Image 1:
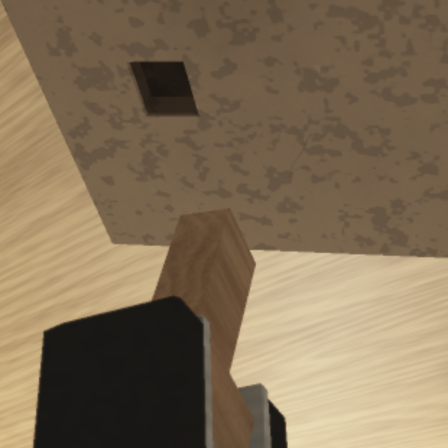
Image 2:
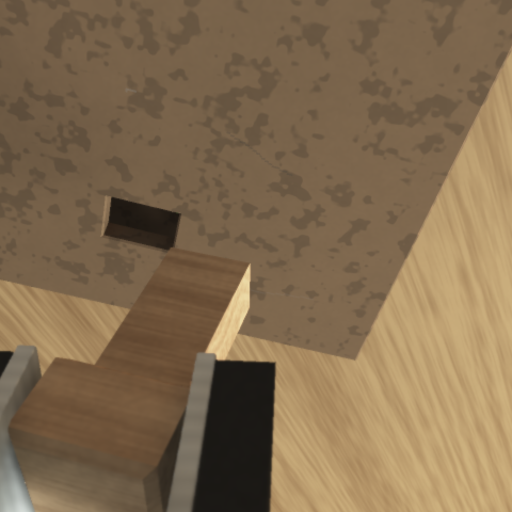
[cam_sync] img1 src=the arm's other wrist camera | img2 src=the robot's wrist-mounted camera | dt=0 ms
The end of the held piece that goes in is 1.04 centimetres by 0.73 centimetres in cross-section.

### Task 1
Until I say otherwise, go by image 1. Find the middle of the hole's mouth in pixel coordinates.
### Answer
(164, 89)
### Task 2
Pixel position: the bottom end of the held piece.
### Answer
(218, 239)
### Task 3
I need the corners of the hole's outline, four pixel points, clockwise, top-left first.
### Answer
(128, 63), (182, 62), (197, 115), (147, 115)
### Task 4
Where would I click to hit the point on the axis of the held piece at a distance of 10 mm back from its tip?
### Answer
(202, 293)
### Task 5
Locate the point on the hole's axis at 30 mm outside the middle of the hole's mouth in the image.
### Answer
(117, 273)
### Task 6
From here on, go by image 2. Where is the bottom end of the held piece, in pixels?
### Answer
(210, 277)
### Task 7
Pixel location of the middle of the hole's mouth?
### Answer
(140, 225)
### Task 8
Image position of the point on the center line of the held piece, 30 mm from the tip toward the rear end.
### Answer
(107, 463)
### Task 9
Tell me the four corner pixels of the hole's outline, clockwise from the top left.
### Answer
(107, 197), (179, 214), (171, 252), (102, 236)
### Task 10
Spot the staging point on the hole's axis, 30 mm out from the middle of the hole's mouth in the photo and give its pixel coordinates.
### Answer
(89, 377)
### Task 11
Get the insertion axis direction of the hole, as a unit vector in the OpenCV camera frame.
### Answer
[0.08, -0.68, 0.72]
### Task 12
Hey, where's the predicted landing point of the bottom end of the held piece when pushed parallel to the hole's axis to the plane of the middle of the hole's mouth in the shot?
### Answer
(226, 200)
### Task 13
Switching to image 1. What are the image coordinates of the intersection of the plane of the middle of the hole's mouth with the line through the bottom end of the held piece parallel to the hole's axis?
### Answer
(236, 143)
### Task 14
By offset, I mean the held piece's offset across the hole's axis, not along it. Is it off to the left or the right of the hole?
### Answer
right
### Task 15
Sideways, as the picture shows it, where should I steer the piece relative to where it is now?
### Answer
Further left
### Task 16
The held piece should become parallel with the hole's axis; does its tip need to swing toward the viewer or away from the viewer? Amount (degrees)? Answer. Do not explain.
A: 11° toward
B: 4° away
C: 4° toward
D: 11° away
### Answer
A
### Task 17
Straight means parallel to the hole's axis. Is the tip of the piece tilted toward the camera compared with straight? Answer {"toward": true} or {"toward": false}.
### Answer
{"toward": false}
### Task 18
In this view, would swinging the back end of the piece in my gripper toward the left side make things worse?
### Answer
Yes
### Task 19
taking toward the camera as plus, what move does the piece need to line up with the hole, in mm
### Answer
+8.3 mm
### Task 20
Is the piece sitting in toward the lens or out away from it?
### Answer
out
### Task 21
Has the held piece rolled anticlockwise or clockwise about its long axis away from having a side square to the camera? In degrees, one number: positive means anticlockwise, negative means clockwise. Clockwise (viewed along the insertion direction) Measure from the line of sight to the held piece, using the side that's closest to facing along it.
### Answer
32
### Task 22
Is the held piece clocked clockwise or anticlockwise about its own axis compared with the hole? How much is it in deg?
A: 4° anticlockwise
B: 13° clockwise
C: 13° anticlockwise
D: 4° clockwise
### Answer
C
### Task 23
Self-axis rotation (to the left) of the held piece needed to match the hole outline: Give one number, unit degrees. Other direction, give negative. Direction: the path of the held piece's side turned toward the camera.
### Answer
-13
